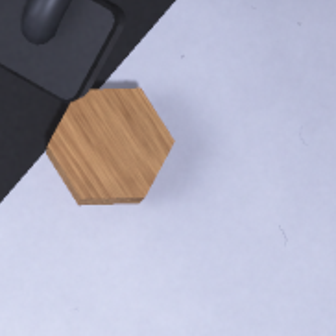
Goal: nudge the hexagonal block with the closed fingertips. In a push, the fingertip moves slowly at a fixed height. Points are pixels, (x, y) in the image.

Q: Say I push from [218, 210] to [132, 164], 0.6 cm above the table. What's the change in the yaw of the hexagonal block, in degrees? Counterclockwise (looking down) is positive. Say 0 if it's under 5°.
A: 0
